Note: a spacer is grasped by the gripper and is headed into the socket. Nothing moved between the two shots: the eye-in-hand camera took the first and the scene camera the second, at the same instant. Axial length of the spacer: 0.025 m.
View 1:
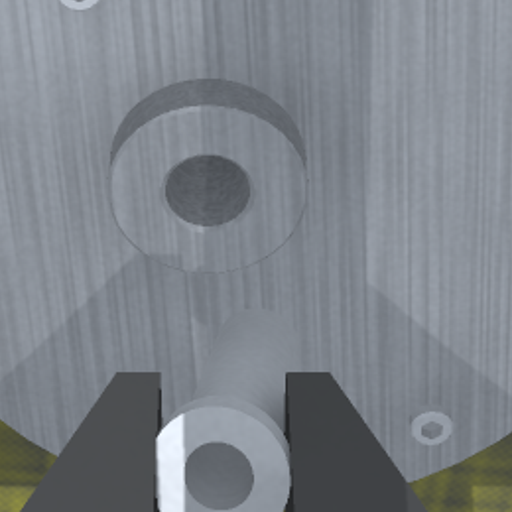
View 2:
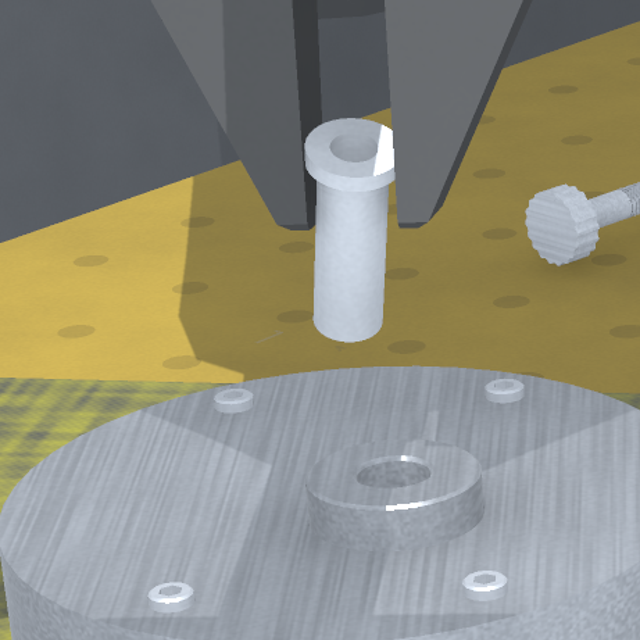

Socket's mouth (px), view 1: (207, 194)
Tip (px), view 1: (258, 350)
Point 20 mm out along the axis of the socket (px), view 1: (206, 322)
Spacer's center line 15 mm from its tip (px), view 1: (236, 418)
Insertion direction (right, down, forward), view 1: [0.00, -0.41, 0.91]
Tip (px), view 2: (348, 319)
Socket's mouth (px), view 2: (393, 471)
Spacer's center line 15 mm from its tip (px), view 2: (351, 220)
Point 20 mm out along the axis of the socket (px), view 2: (380, 313)
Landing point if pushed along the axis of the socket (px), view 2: (359, 454)
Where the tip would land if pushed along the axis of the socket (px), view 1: (254, 238)

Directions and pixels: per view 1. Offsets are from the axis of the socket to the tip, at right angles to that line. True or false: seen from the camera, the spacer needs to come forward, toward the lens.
True

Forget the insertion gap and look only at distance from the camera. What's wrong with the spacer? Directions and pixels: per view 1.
Too far from the camera.

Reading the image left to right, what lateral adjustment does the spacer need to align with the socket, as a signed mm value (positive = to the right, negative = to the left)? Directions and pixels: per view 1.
-5 mm

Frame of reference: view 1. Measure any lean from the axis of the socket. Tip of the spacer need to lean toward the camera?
Yes

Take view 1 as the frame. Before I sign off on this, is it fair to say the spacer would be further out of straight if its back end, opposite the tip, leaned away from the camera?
No

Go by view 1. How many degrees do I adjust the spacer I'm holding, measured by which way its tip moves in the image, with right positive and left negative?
-8.3°
